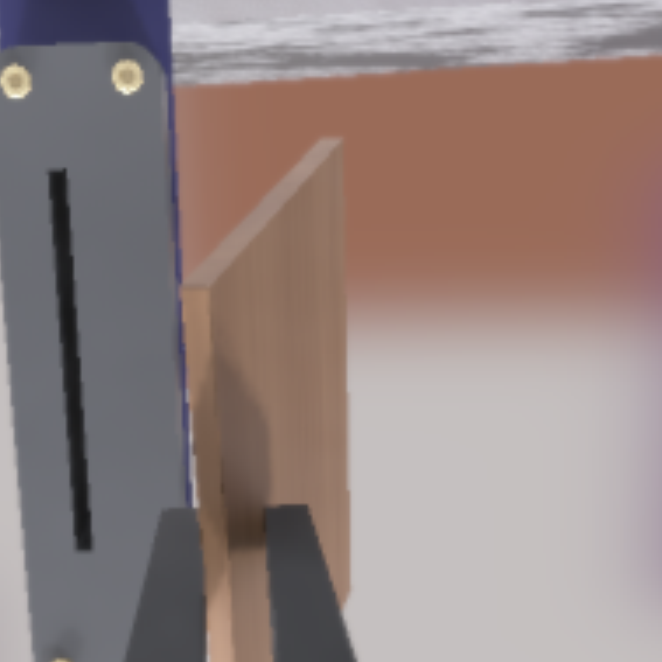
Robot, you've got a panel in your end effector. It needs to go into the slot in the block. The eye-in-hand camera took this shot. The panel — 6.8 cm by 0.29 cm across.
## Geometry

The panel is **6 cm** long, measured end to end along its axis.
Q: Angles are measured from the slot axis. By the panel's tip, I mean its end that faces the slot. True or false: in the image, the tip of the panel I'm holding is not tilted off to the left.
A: True

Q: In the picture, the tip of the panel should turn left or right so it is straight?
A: left

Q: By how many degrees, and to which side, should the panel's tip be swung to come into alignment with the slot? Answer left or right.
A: 16 degrees, left

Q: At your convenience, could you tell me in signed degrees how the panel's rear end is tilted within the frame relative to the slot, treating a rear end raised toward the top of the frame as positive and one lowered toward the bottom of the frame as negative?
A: -12°

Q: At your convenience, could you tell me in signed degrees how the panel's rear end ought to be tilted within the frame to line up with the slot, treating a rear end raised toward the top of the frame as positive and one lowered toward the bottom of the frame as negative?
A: +12°

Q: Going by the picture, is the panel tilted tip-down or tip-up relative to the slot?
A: tip-up

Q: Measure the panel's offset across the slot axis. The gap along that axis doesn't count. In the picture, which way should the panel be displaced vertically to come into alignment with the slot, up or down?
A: Down

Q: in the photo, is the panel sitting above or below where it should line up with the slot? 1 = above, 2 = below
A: 1

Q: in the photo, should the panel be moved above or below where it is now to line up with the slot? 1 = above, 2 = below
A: 2

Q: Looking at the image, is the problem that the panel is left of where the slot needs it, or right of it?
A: It's right of it.
